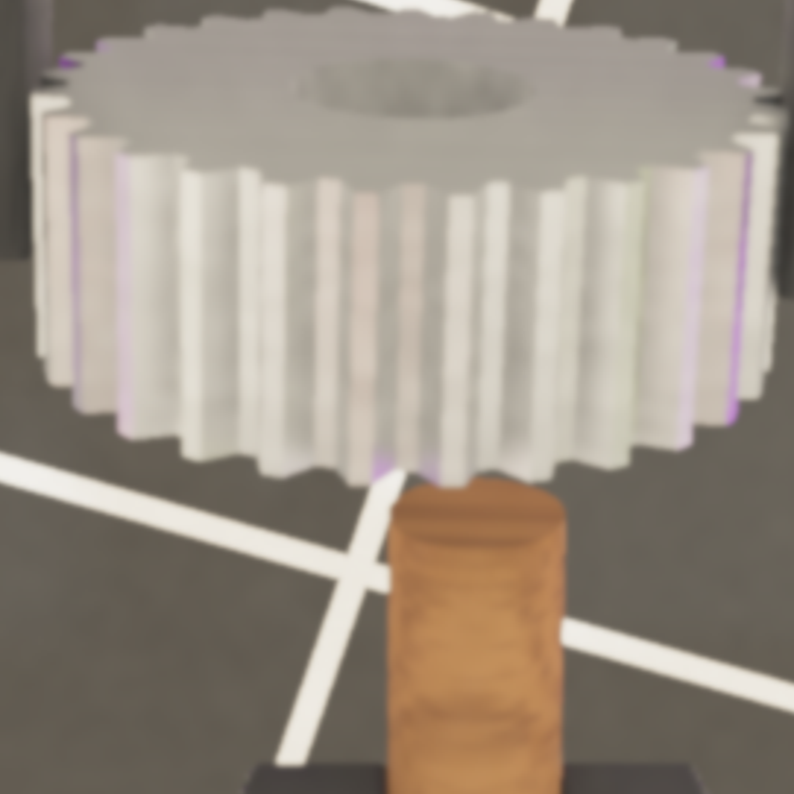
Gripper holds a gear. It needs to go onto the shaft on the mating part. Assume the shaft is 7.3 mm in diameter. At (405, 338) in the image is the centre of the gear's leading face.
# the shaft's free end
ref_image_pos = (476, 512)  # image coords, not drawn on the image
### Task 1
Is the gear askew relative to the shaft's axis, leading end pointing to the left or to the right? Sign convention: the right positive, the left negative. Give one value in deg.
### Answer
-1.5

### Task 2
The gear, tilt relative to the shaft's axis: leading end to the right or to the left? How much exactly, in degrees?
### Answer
1.5 deg left

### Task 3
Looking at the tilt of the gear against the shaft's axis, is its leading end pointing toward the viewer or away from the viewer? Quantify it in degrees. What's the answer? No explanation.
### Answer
1.1 deg away

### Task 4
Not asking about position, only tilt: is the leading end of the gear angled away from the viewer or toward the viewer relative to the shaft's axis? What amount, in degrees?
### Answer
1.1 deg away

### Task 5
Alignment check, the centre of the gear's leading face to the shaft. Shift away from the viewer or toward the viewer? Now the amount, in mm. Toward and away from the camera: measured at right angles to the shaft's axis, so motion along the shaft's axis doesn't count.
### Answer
5.6 mm away
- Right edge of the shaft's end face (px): (565, 512)
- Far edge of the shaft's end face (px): (475, 478)
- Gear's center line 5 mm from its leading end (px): (409, 210)
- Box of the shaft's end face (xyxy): [387, 478, 564, 549]
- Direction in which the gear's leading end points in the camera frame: [-0.03, 0.96, 0.29]
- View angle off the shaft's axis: 66.5 deg
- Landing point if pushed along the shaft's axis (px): (406, 571)
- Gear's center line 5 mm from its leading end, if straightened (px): (405, 209)
